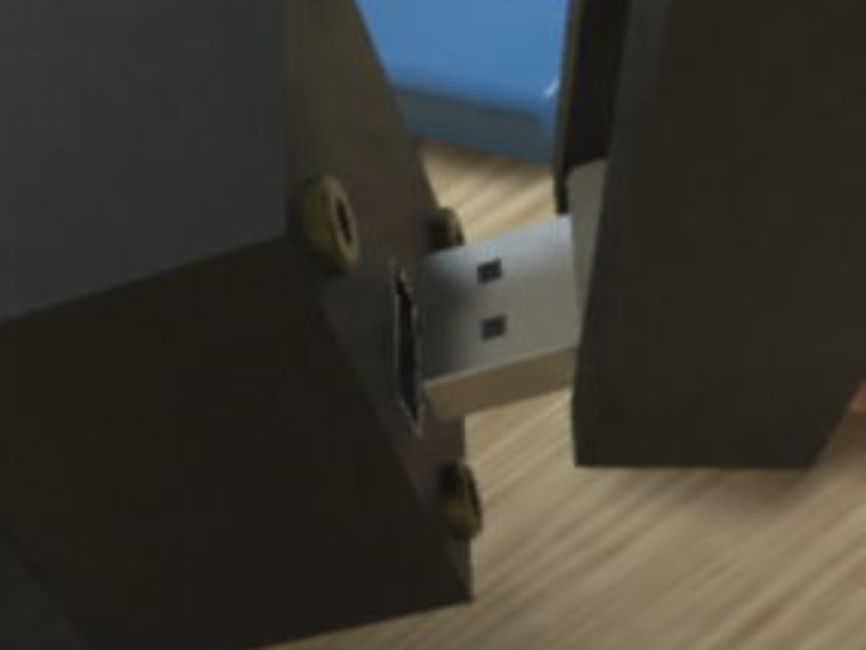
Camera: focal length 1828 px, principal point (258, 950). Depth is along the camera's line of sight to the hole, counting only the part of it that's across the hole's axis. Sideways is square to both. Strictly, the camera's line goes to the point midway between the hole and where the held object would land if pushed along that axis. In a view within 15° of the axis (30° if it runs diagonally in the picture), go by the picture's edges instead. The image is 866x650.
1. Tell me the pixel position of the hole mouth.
(406, 346)
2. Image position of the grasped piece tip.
(424, 341)
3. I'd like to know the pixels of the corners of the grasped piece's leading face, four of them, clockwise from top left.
(412, 258), (430, 300), (436, 425), (418, 386)
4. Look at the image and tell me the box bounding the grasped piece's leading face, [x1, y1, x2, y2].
[412, 258, 436, 425]
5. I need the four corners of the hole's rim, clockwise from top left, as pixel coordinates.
(394, 259), (414, 304), (419, 434), (398, 391)
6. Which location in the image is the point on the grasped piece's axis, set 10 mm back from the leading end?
(558, 304)
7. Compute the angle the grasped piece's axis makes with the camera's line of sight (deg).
79
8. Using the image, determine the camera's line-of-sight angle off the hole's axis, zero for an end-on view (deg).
78
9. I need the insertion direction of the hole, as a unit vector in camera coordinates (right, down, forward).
[-0.93, 0.15, 0.35]
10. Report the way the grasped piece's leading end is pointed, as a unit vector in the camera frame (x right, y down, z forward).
[-0.93, 0.15, 0.34]
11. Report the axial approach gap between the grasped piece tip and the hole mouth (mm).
1
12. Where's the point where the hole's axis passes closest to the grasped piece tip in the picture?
(424, 341)
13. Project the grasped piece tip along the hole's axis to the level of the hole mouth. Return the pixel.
(406, 346)
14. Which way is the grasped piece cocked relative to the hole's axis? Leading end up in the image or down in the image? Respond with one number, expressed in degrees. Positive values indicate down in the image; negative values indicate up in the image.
0
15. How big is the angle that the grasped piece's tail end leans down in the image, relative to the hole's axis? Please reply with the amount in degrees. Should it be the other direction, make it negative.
0
